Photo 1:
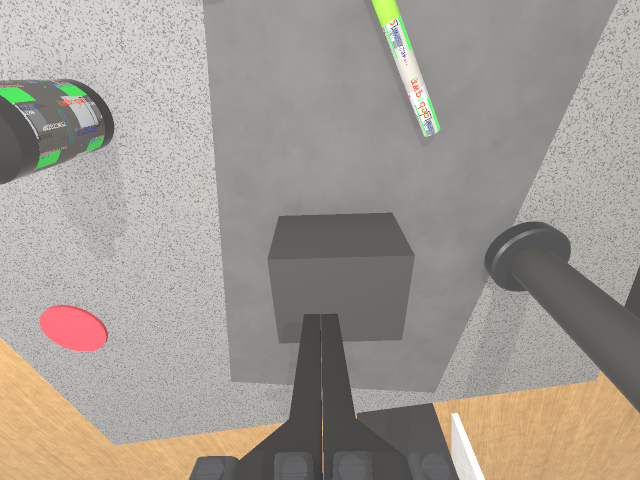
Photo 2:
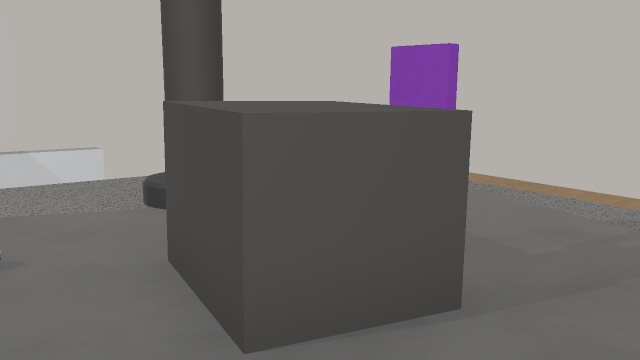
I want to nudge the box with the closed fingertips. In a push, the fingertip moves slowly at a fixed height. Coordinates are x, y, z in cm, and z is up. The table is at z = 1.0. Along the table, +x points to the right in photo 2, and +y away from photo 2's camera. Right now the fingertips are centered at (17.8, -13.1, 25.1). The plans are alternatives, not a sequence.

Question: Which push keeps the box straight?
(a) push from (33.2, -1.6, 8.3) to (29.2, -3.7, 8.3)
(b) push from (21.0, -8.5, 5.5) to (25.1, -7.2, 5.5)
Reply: (b)

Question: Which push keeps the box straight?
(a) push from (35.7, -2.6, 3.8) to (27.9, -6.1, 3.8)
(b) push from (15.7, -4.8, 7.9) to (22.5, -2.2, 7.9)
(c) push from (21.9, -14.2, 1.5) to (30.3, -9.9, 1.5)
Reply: (a)

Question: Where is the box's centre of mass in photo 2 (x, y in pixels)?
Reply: (298, 195)

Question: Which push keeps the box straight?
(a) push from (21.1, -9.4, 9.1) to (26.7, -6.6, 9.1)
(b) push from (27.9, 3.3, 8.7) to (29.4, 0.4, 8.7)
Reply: (a)

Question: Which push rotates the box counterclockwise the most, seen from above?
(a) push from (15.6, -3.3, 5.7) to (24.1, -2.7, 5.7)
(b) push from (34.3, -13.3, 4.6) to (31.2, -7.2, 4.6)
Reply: (b)

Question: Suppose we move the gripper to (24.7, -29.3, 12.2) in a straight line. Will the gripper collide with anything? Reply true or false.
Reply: false
